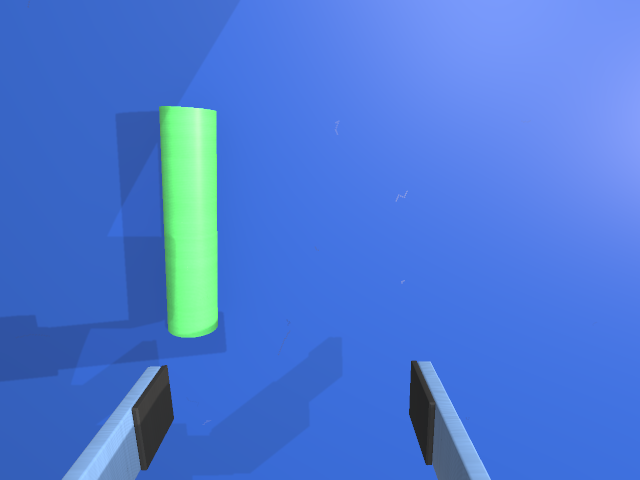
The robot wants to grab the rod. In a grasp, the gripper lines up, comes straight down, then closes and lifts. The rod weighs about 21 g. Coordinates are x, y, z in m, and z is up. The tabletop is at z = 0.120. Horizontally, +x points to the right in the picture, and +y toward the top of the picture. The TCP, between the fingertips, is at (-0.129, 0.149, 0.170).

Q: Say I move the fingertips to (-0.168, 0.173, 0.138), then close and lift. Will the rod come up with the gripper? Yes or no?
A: No

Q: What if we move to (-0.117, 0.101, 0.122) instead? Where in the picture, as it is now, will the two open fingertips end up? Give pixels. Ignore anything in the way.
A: (247, 418) and (405, 415)

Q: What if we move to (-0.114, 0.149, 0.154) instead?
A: (233, 362) and (442, 358)

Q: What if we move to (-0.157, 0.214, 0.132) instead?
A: (114, 162) and (316, 158)

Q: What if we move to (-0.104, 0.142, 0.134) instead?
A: (270, 349) and (451, 345)
